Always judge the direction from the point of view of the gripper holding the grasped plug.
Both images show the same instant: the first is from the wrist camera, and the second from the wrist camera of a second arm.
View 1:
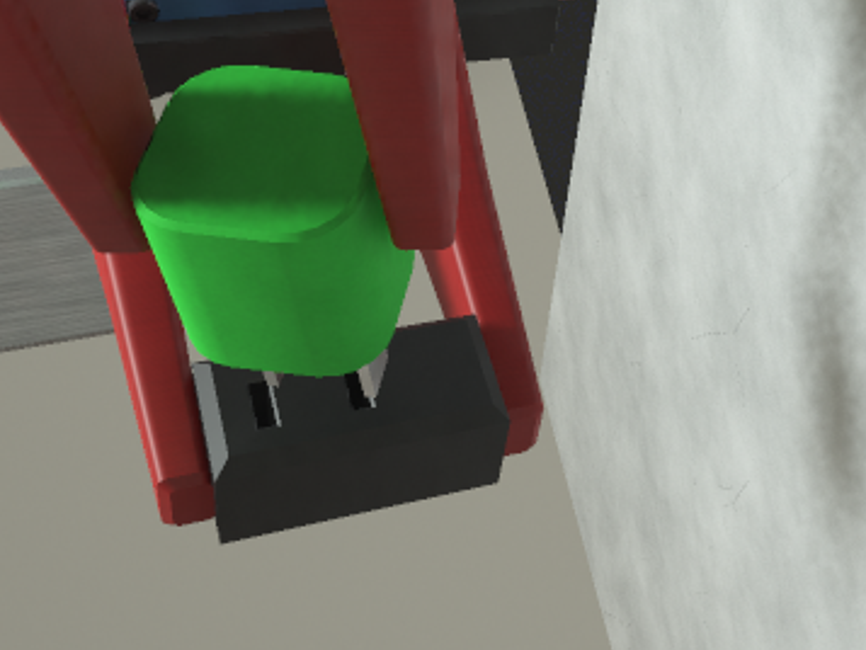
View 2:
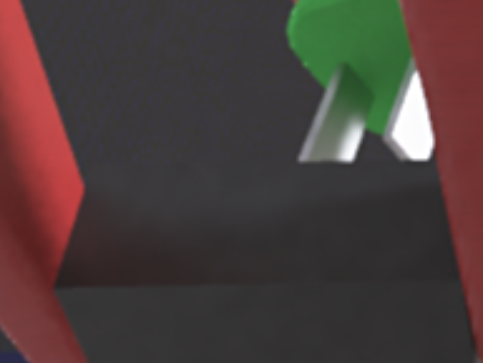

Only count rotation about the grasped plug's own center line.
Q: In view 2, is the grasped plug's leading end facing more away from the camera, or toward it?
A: Toward
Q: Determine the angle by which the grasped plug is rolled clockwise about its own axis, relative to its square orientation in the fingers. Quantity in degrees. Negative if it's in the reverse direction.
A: 9
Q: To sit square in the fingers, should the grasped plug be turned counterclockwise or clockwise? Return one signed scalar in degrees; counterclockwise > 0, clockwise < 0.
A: 9
